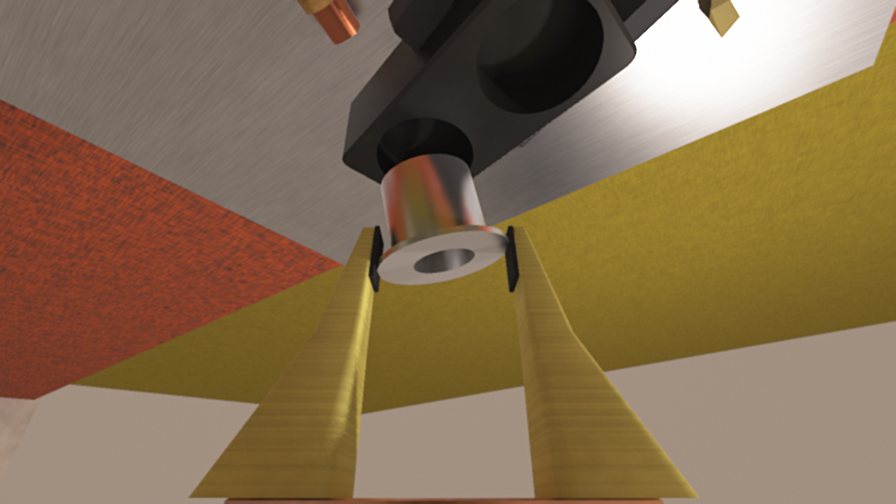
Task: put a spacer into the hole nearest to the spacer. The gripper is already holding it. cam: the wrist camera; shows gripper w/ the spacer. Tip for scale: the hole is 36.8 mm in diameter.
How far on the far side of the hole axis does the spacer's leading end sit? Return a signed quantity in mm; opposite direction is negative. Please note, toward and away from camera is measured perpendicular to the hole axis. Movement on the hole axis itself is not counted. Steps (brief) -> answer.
Leading end at [426, 183], hole at [425, 158]
Gap along the axis ≈ 7.9 mm
Pushed straight in, it lands at [425, 168]
Its miss has a component of 9.7 px away from the camera
Scale that way ≈ 1.91 px/mm
Offset = 9.7 / 1.91 = 5.1 mm
Answer: 5.1
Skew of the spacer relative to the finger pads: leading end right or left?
Left
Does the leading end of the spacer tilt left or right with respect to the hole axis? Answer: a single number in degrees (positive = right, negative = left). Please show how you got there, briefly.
Leading end at [426, 183]
30 mm back along its center line: [442, 254]
If it were straight, that would be at [427, 249]
The difference has a component of 15.6 px right
At about 2.89 px/mm, that's 15.6 / 2.89 = 5.4 mm
Its rear end leans asin(5.4 / 30) = 10° that way, so its leading end points left
Answer: -10
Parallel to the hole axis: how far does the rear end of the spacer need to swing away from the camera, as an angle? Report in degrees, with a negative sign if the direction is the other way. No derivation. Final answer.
-10
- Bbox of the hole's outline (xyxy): [376, 117, 473, 190]
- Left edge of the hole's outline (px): [377, 158]
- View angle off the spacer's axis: 58°
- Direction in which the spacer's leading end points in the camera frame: [-0.21, -0.91, 0.35]
